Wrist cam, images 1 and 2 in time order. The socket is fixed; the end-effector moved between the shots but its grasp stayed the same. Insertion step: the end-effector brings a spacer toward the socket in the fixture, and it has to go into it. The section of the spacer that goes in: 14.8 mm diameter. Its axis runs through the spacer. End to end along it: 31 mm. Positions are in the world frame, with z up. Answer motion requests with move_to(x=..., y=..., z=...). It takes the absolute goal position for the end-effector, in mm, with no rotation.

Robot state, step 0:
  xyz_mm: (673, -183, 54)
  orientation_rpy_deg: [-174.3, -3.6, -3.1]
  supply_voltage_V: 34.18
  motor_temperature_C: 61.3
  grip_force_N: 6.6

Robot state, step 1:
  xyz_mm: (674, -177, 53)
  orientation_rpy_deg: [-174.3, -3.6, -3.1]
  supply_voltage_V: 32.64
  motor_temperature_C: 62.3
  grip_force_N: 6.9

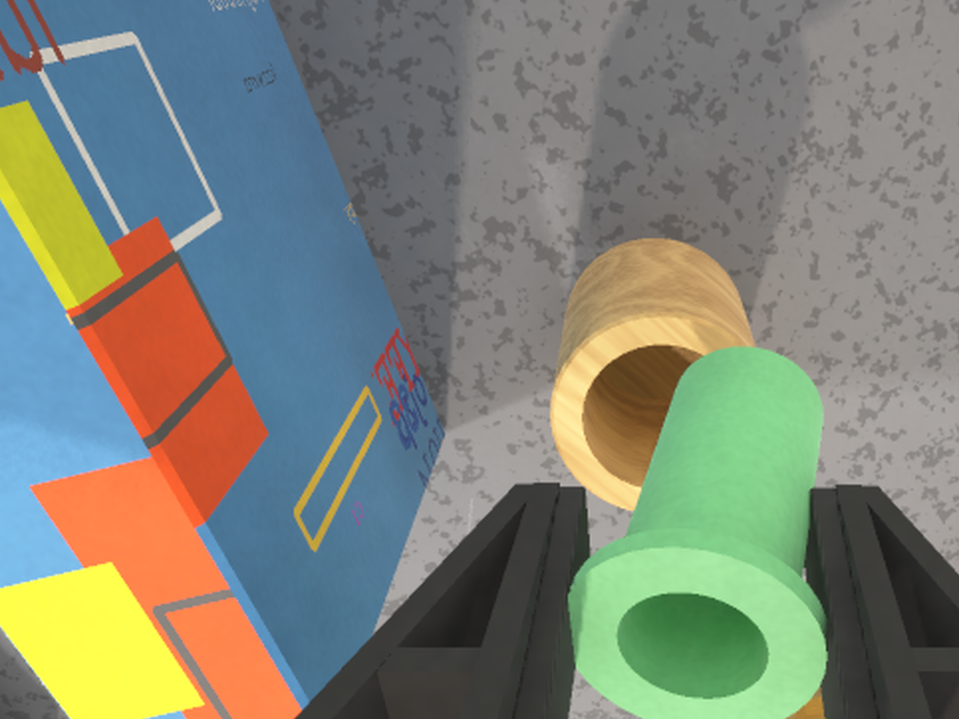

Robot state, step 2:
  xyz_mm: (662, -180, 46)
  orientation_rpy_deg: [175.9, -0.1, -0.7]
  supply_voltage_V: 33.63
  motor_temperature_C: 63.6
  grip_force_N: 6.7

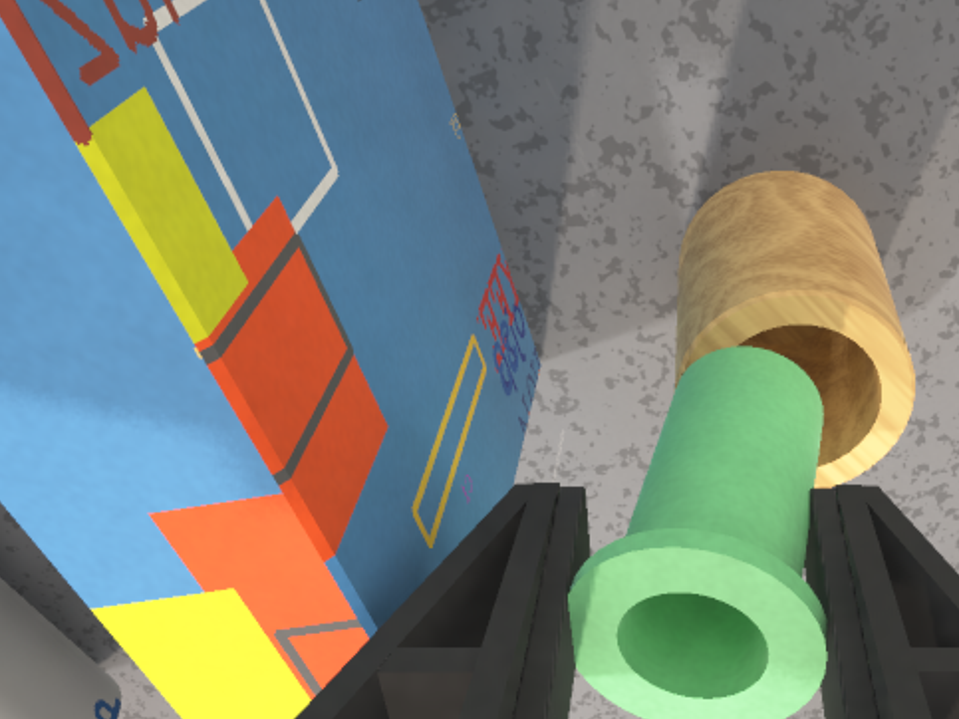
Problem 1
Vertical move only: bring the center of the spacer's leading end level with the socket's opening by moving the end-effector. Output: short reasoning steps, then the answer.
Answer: Now at (662, -180, 46)
Move by (0, 0, -1)
x: 662 + 0 = 662
y: -180 + 0 = -180
z: 46 - 1 = 45
Answer: move_to(x=662, y=-180, z=45)
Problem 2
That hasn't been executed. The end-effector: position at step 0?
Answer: (673, -183, 54)
